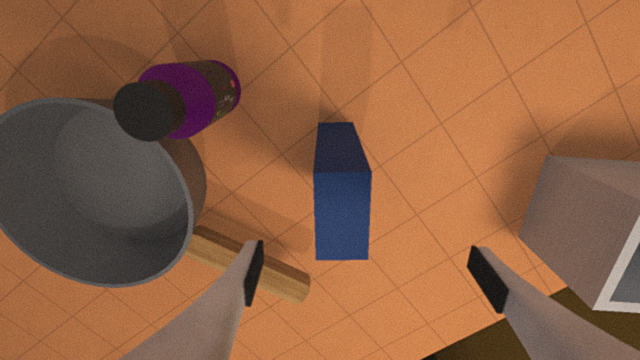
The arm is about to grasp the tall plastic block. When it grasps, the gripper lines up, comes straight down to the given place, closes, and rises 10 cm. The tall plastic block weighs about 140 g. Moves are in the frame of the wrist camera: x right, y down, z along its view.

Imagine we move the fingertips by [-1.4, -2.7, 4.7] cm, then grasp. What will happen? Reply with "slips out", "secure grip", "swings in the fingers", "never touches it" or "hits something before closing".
secure grip

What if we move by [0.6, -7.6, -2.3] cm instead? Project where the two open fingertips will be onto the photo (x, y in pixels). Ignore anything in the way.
[270, 48] and [517, 53]

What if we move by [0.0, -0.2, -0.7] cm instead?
[260, 250] and [476, 255]

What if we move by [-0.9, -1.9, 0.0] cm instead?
[243, 205] and [447, 211]

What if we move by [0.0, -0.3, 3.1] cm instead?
[274, 231] and [440, 236]

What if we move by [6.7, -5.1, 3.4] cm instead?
[403, 139] and [566, 143]

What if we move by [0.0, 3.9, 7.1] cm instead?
[283, 287] and [417, 290]

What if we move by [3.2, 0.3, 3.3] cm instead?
[335, 243] and [499, 247]

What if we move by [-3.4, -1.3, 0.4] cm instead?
[186, 218] and [384, 223]
